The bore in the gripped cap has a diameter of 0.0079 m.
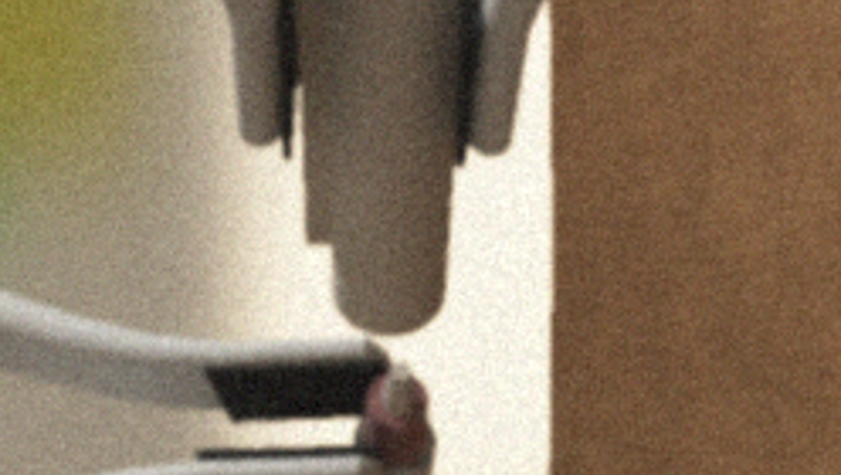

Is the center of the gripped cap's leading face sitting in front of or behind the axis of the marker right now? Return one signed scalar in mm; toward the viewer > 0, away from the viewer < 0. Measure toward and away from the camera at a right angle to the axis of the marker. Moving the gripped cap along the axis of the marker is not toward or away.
2
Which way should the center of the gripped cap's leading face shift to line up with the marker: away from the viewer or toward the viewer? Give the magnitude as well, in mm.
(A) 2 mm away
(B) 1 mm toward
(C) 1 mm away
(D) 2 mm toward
A
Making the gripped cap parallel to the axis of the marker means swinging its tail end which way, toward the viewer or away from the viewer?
Toward
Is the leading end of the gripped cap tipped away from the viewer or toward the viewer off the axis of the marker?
Toward
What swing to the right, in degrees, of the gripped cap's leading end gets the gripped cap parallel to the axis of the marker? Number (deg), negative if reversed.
-1
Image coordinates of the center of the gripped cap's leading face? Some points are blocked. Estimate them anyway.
(388, 291)
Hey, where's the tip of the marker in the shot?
(401, 370)
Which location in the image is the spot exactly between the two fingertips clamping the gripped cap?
(377, 98)
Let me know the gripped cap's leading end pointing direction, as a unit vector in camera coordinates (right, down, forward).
[0.08, 0.68, 0.73]
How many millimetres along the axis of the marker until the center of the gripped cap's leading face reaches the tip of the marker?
18 mm
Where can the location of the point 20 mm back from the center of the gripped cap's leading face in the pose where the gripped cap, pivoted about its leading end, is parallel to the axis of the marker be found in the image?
(396, 169)
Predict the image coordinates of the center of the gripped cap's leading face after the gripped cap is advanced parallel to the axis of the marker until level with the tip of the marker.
(382, 383)
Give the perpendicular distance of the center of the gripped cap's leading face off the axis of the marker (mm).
2
